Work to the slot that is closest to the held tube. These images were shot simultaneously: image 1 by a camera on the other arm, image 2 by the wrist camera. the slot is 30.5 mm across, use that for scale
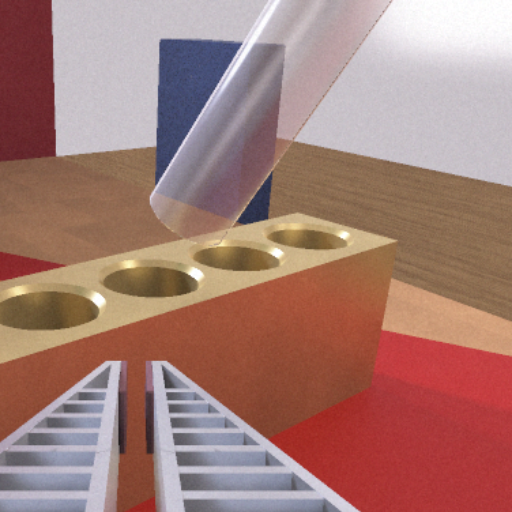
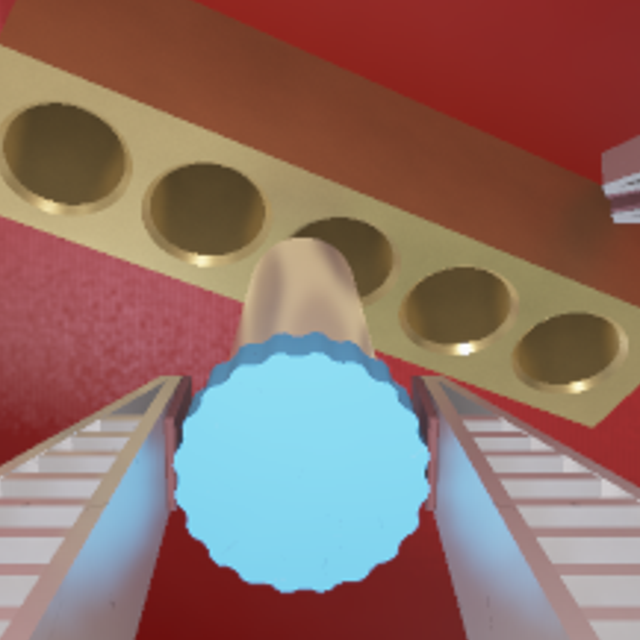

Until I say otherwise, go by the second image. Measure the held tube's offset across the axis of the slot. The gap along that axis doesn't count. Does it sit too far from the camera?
No.

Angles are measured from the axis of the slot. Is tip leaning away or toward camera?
away

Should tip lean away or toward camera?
toward

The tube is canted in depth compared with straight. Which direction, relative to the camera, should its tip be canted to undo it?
Toward the camera

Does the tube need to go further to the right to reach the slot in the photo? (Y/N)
Y

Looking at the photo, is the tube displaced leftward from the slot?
Yes
